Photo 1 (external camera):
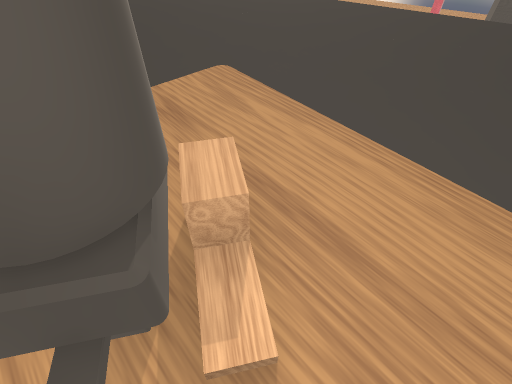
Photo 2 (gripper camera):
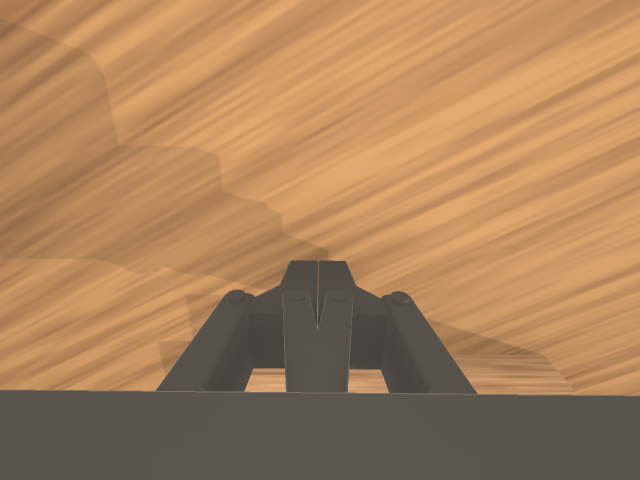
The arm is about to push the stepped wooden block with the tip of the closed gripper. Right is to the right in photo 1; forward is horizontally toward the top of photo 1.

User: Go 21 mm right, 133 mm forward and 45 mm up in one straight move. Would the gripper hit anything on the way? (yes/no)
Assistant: yes
